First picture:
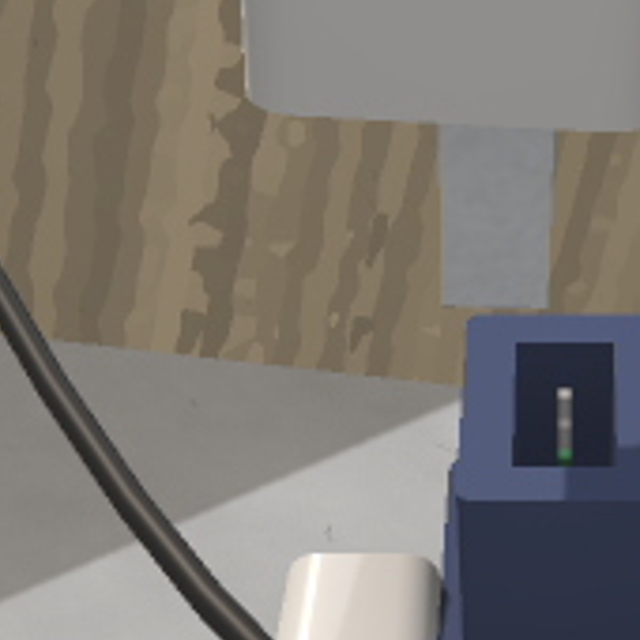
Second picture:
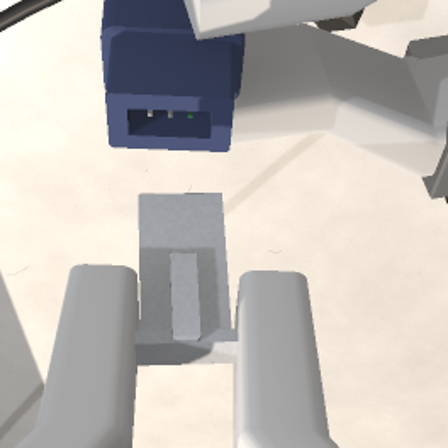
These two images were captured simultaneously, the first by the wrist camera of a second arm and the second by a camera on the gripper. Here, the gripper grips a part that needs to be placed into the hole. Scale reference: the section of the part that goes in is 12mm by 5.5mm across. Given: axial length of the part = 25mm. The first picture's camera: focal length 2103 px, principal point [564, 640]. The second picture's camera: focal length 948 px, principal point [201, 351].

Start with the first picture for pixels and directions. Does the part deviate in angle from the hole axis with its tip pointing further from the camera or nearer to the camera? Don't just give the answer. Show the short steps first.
Tip at [496, 243]
10 mm back along its center line: [498, 77]
If it were straight, that would be at [492, 70]
The difference has a component of 6.3 px nearer to the camera
At about 9.25 px/mm, that's 6.3 / 9.25 = 0.7 mm
Its tail end leans asin(0.7 / 10) = 4° that way, so its tip points further from the camera
Answer: further
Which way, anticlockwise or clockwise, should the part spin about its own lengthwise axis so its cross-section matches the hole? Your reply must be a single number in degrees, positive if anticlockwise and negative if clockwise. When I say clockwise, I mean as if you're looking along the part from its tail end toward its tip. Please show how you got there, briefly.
Across its tip, its midline runs from [444, 242] to [547, 245]
Matched to the hole, that would run from [444, 242] to [547, 245]
So it's rolled about 0°
Answer: 0
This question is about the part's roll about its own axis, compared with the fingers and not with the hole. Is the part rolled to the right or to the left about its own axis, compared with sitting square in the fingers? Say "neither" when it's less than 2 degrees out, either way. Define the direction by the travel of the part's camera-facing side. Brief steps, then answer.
Across its tip, its midline runs from [444, 242] to [547, 245]
Square in the fingers, that would run from [444, 242] to [547, 245]
So it's rolled about 0°
Answer: neither
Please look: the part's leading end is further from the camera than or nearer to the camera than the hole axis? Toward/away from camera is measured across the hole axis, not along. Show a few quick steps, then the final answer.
The first picture: tip at [496, 243], hole at [564, 402]
The second picture: tip at [179, 203], hole at [169, 123]
Let g be the gap along the axis, d the offset away from the first picture's camera, and s the offset to the right in the first picture
s ≈ -3.7 mm
In the first picture it looks 8.4 mm out along the axis: 0.82 g + 0.58 d + 0.01 s = 8.4
In the second picture it looks 2.1 mm across the axis (right is positive): -1.0 d - 0.05 s = 2.1
Solving: g = 11.6 mm, d = -1.9 mm
Answer: nearer
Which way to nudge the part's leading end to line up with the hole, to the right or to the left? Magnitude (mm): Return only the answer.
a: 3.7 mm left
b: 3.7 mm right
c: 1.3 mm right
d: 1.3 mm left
b
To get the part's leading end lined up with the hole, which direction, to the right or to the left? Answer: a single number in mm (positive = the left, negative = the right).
-3.7
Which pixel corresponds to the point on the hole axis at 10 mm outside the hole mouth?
[564, 252]
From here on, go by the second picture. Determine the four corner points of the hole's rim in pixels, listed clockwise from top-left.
[127, 108], [212, 112], [210, 138], [128, 135]
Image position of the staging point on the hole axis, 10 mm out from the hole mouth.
[167, 178]
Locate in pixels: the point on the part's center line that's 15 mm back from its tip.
[183, 290]
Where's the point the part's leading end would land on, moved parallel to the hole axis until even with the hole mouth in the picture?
[182, 140]
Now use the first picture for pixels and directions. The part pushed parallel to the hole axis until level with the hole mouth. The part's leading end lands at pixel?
[500, 422]
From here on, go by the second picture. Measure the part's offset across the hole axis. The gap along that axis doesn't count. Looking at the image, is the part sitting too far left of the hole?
No
